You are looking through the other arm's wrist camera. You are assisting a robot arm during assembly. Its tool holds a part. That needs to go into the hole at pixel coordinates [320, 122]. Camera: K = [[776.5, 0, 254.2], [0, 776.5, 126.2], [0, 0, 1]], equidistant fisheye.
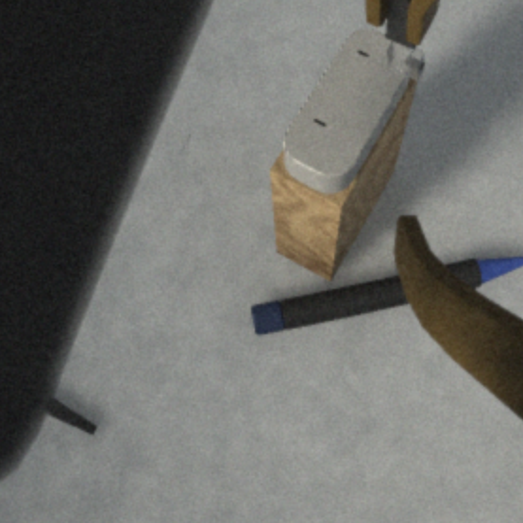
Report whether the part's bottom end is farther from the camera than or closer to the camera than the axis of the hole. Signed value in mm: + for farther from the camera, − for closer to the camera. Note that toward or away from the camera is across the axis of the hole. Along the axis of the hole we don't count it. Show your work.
Tip at (406, 77), hole at (320, 122)
Gap along the axis ≈ 17.9 mm
Pushed straight in, it lands at (400, 107)
Its miss has a component of 27.0 px farther from the camera
Scale that way ≈ 2.81 px/mm
Offset = 27.0 / 2.81 = 9.6 mm
So: +9.6
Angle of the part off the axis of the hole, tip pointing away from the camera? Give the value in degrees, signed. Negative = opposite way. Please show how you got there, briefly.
Tip at (406, 77)
30 mm back along its center line: (404, 30)
If it were straight, that would be at (419, 18)
The difference has a component of 12.8 px closer to the camera
At about 3.11 px/mm, that's 12.8 / 3.11 = 4.1 mm
Its tail end leans asin(4.1 / 30) = 8° that way, so its tip points farther from the camera
So: +8
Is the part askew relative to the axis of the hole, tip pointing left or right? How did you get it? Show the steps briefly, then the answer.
Tip at (406, 77)
30 mm back along its center line: (404, 30)
If it were straight, that would be at (419, 18)
The difference has a component of 13.9 px left
At about 3.81 px/mm, that's 13.9 / 3.81 = 3.6 mm
Its tail end leans asin(3.6 / 30) = 7° that way, so its tip points right
So: Right
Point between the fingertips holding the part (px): (401, 18)
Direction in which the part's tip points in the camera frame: [0.20, 0.35, 0.92]
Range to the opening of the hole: 24.1 cm
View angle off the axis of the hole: 28°
